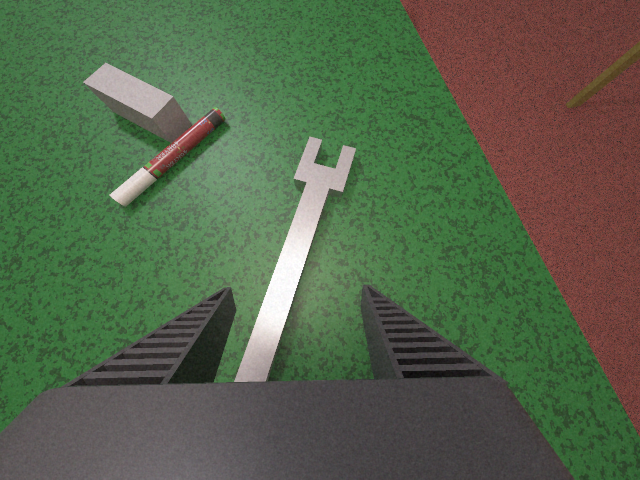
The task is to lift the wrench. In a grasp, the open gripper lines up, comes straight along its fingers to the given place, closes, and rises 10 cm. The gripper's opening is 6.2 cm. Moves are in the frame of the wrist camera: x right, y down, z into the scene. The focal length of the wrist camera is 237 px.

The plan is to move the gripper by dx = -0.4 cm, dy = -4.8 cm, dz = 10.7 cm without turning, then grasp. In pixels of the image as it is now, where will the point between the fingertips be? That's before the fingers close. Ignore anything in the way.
(304, 218)

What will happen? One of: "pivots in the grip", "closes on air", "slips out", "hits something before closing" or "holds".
slips out

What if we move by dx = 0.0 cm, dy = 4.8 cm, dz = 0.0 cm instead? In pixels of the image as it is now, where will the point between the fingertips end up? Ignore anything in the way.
(297, 397)

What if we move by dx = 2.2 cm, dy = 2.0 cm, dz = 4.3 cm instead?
(337, 312)

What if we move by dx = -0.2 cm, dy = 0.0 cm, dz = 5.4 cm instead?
(301, 279)

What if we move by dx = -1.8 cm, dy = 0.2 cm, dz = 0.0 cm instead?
(259, 301)
